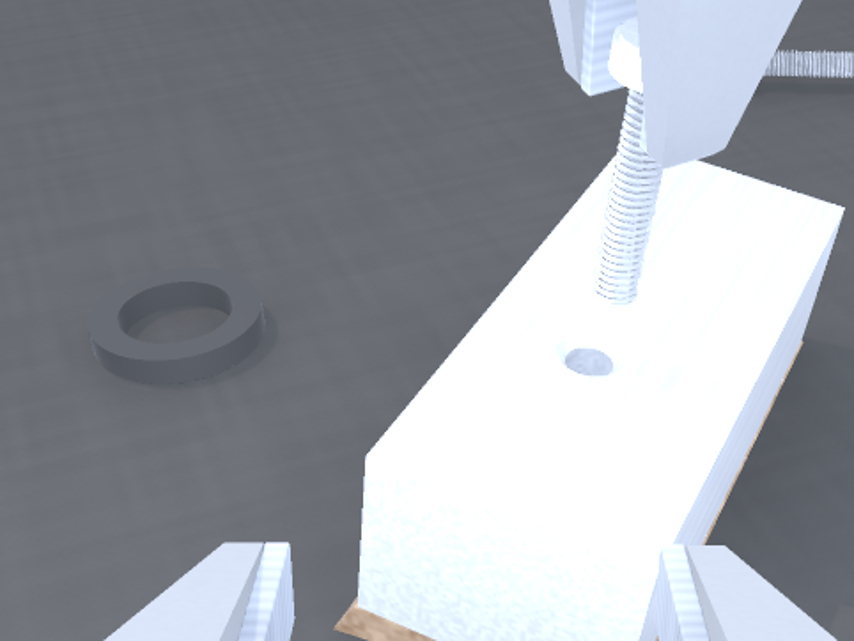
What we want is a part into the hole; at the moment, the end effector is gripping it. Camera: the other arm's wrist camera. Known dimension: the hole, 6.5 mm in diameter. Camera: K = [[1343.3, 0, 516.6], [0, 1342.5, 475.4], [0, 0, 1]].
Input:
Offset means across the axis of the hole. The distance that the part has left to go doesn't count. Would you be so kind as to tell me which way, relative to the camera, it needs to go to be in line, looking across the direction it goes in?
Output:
Toward the camera

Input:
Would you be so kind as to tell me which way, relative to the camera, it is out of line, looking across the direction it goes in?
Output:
Away from the camera
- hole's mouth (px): (590, 354)
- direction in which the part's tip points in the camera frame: [-0.12, 0.72, 0.68]
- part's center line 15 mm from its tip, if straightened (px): (633, 193)
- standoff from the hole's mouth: 9.2 mm
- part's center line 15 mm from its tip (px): (633, 193)
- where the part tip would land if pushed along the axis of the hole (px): (601, 352)
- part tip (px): (613, 295)
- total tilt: 0°
